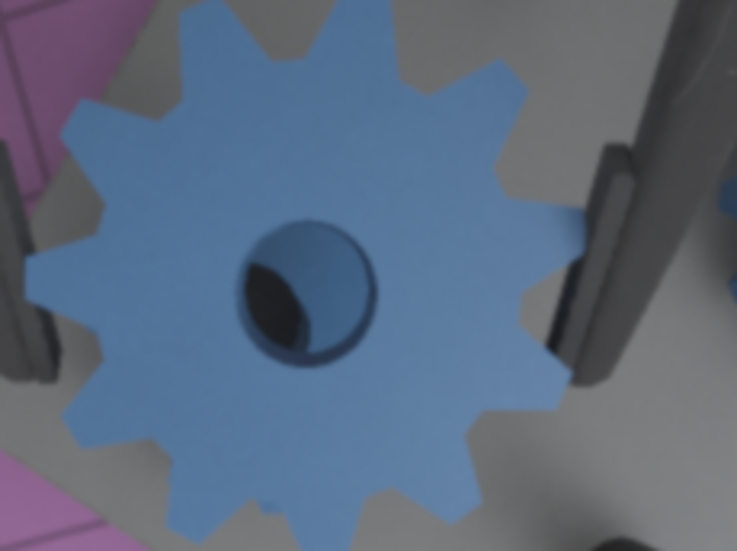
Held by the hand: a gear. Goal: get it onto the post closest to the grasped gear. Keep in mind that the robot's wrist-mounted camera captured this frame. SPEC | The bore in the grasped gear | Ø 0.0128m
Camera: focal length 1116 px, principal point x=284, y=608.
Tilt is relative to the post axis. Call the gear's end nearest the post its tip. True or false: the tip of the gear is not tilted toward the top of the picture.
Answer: False
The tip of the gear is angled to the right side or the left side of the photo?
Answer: It is angled to the left side.
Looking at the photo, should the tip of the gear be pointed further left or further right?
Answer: It should be pointed further right.
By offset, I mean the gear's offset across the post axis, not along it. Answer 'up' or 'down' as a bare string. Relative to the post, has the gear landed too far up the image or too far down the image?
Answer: up
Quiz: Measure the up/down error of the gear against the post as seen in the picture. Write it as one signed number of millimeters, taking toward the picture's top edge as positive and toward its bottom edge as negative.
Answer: +1.9 mm
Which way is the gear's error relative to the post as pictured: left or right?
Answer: Right
